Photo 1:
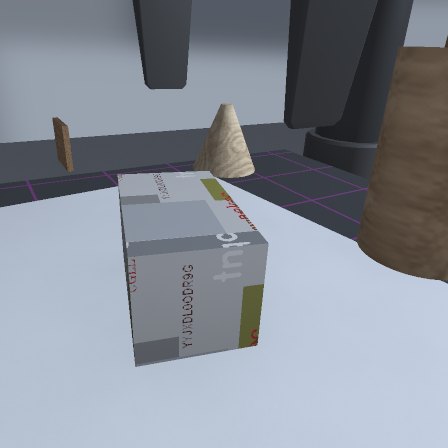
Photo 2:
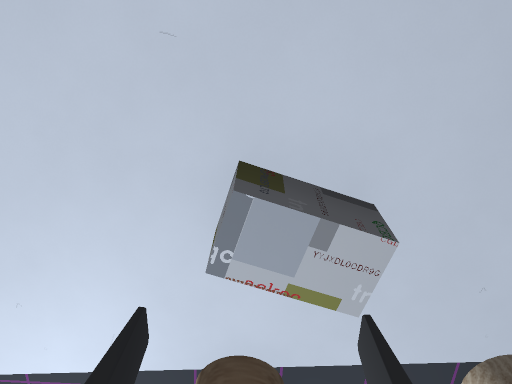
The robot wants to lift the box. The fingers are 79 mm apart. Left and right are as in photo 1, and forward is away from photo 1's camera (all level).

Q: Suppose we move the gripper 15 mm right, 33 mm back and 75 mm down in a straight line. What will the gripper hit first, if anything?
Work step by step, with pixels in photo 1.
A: Path of the gripper's tip: (221, 103) to (257, 355)
Height above the table: 85 mm to 10 mm
After 46 mm, a finger hits the box at (198, 199).
Answer: The box
